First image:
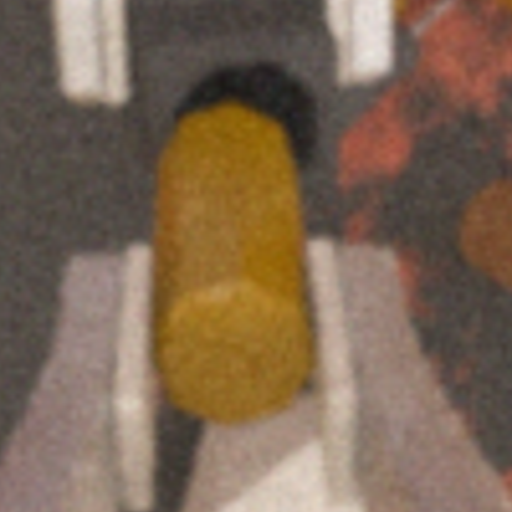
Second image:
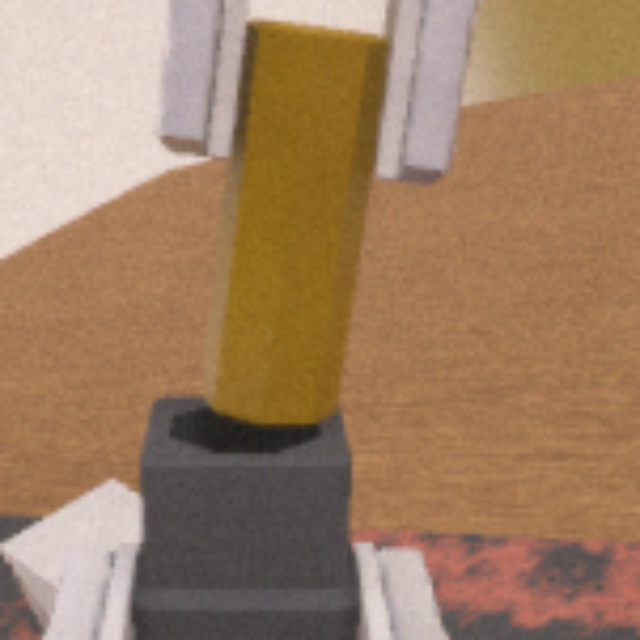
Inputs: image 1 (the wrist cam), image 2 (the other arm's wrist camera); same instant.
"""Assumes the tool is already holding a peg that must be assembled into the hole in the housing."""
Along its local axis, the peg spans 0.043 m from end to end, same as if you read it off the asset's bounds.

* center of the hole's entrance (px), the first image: (246, 130)
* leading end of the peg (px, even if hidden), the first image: (227, 163)
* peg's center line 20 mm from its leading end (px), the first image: (230, 243)
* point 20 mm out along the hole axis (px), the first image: (274, 206)
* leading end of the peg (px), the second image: (267, 408)
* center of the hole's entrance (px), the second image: (245, 426)
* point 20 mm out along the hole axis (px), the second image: (245, 249)
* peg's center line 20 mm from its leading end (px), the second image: (290, 235)
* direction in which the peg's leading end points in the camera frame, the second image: [-0.12, 0.89, 0.44]
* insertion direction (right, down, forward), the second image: [0.00, 0.90, 0.43]
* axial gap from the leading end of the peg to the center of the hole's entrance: 1.0 mm
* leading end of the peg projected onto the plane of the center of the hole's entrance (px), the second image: (267, 416)
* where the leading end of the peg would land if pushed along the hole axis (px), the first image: (226, 160)
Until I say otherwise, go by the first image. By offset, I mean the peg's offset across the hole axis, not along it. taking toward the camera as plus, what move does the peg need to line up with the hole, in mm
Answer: +2.7 mm
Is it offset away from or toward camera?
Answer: Away
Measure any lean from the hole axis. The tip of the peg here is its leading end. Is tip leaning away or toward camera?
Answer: away
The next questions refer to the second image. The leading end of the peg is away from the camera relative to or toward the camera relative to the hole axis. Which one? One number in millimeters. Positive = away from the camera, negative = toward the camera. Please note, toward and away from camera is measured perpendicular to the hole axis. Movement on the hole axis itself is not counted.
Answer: 3.5
